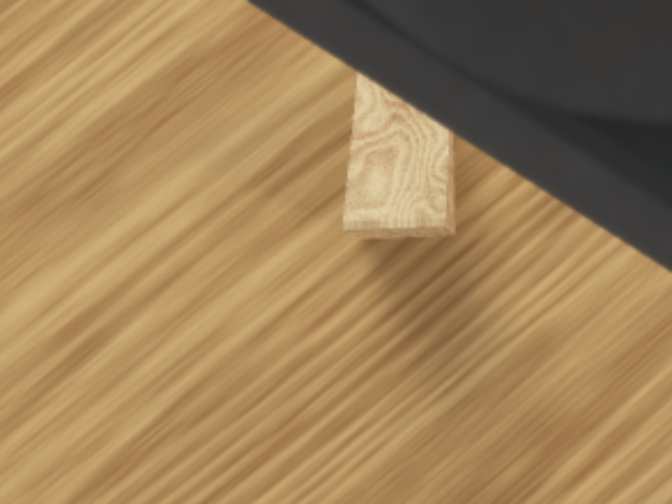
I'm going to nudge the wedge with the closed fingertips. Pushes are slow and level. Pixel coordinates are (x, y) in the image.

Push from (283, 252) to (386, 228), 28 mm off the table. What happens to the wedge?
It slides, and turns counterclockwise by about 25° (seen from above).
